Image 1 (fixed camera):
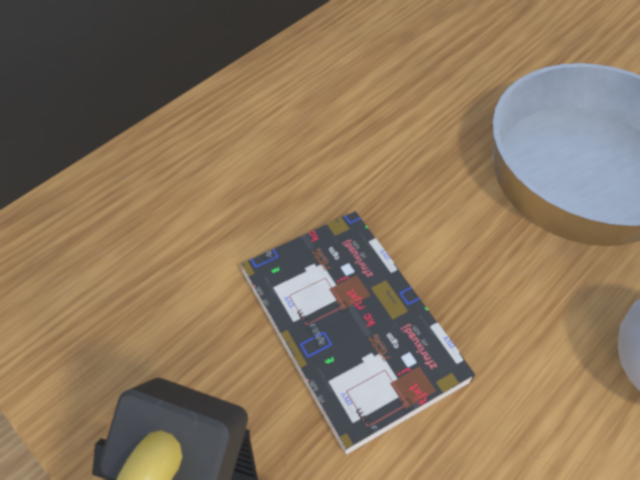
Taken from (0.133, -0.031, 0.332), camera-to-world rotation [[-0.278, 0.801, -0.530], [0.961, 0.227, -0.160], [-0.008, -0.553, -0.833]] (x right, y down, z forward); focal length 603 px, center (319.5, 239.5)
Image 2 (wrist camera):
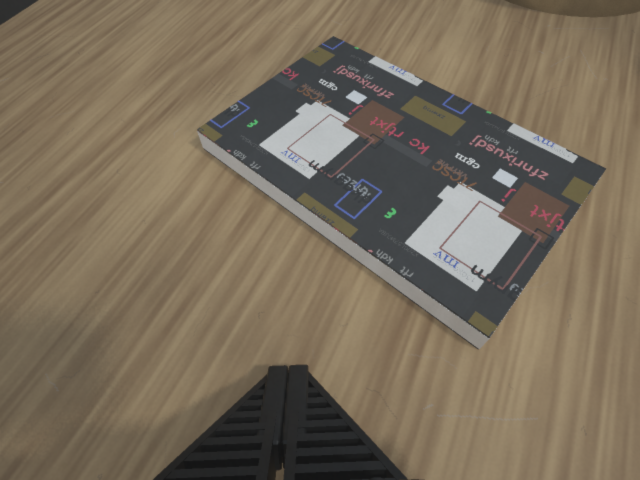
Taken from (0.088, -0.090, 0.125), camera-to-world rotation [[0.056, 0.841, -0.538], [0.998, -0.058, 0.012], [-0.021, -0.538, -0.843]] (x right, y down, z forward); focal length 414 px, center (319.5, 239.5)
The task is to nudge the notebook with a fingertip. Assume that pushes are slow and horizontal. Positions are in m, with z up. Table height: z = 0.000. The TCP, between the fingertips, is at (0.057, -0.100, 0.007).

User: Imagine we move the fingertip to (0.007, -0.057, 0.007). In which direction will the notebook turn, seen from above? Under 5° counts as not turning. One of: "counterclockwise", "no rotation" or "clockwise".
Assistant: counterclockwise

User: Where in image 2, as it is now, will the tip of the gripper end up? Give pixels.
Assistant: (409, 222)

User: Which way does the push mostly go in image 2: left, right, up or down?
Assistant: up
